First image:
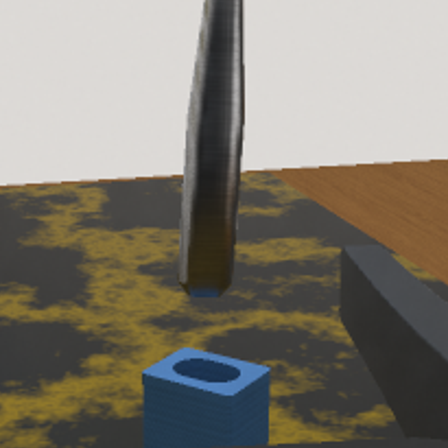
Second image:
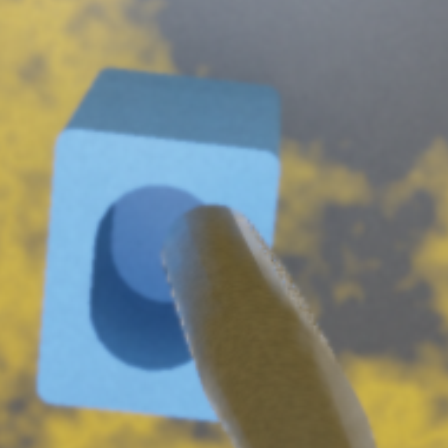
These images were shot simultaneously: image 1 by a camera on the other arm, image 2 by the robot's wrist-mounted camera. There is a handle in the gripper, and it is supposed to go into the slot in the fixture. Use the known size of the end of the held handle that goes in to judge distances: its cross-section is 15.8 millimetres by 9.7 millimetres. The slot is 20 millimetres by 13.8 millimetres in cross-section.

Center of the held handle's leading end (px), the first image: (203, 294)
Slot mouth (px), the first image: (206, 370)
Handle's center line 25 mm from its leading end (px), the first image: (209, 207)
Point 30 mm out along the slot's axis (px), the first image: (207, 268)
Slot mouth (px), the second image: (157, 279)
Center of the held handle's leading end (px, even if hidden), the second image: (227, 271)
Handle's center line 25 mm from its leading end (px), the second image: (253, 330)
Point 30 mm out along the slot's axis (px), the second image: (140, 343)
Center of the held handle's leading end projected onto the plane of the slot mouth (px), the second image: (231, 234)
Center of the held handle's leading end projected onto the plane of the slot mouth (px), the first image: (203, 357)

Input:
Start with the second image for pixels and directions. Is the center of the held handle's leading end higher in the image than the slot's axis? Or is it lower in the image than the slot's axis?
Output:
Higher

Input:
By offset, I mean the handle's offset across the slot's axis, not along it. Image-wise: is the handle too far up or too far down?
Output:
Too far up

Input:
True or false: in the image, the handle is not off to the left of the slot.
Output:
True

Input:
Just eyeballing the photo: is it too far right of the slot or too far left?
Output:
It's too far right.

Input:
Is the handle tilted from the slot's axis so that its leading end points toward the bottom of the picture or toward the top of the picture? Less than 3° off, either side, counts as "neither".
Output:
neither

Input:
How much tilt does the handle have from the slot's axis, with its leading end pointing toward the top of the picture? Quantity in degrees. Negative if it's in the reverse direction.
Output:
+1

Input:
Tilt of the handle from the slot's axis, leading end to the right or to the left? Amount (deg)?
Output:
Left, 7°

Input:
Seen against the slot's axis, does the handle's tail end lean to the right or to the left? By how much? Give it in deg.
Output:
Right, 7°

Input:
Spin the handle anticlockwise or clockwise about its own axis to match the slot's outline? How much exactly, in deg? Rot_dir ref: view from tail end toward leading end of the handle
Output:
Clockwise, 41°

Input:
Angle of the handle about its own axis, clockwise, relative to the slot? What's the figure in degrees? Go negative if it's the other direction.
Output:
-41
